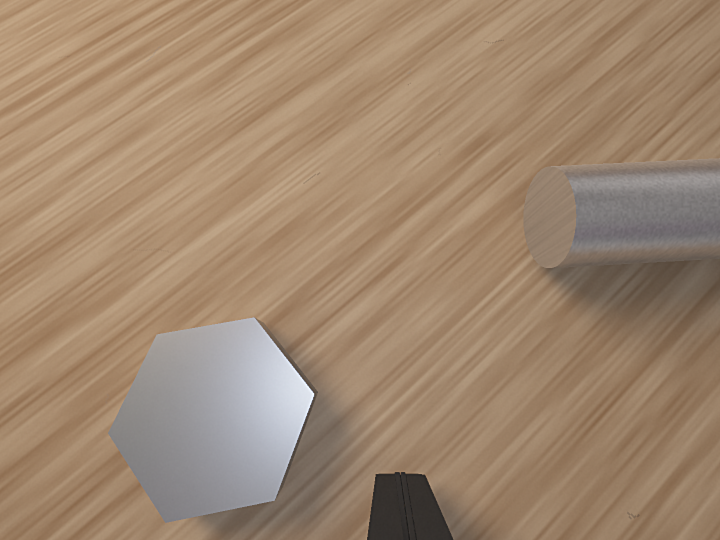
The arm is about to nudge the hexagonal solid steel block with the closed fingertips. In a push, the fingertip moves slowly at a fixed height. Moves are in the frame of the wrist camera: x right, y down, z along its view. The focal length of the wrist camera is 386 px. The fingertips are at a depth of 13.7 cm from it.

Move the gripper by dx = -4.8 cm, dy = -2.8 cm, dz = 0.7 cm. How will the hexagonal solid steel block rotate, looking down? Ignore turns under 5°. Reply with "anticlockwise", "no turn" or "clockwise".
anticlockwise
